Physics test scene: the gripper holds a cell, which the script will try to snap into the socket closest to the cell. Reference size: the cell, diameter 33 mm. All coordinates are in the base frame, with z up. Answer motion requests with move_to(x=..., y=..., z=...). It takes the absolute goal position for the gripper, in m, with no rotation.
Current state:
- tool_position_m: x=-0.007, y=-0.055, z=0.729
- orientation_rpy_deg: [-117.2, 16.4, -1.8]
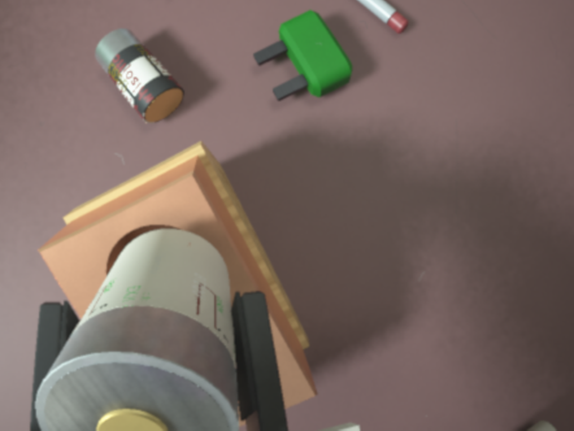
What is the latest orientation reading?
[-117.2, 16.4, -1.8]
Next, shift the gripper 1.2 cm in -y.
move_to(x=-0.007, y=-0.067, z=0.729)
